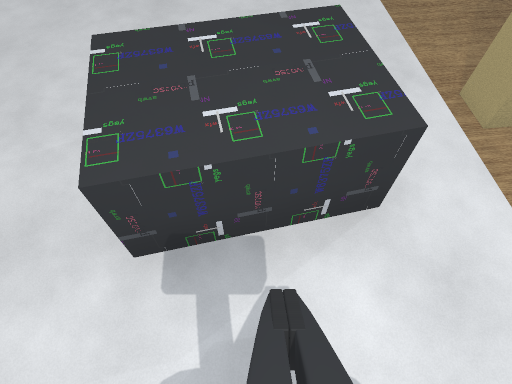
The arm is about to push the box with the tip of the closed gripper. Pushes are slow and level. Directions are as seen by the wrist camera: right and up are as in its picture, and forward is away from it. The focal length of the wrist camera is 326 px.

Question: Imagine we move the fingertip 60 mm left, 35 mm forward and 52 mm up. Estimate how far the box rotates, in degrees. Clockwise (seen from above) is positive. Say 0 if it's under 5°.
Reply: 23

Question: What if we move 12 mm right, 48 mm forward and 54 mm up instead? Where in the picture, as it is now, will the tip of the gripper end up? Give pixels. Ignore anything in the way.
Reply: [296, 190]
